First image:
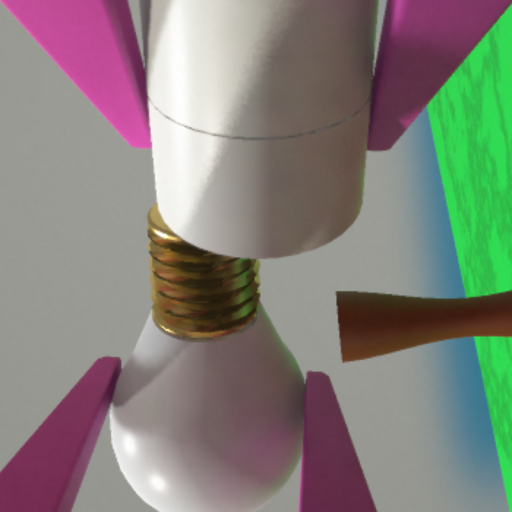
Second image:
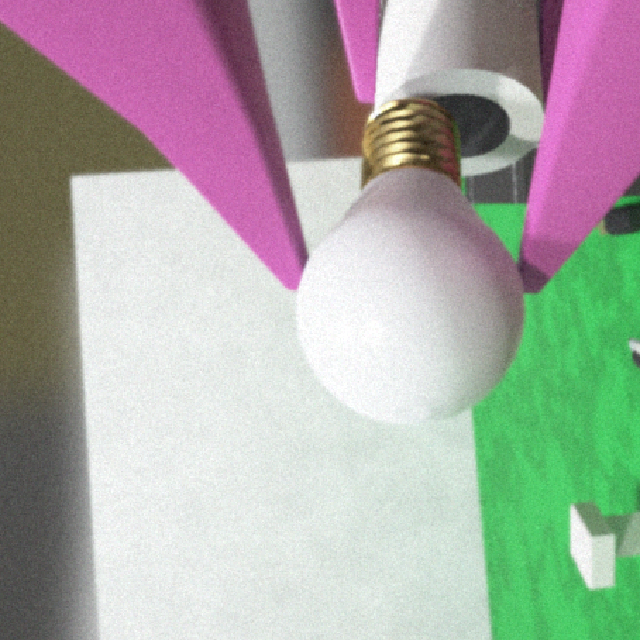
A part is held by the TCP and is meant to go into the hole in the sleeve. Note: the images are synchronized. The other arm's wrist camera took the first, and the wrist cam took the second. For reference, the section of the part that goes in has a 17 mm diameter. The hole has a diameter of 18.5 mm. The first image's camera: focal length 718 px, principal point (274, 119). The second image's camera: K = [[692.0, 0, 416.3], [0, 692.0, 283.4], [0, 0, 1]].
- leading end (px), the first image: (202, 210)
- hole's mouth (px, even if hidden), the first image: (260, 191)
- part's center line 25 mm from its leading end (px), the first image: (208, 351)
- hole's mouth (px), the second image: (458, 128)
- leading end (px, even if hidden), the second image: (411, 133)
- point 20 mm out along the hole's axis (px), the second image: (460, 225)
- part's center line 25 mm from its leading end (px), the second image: (411, 245)
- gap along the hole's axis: 3 mm
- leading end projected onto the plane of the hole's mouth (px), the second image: (411, 121)
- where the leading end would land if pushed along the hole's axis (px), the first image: (201, 196)
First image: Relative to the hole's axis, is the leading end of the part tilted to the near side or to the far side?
far side
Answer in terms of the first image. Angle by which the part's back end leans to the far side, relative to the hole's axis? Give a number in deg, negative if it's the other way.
-10
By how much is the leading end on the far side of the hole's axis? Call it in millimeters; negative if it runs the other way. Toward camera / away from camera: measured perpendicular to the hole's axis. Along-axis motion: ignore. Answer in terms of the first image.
-1
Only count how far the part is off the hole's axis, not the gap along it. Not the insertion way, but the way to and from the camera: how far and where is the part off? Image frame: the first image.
1 mm too close to the camera
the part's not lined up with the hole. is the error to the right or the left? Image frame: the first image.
to the left
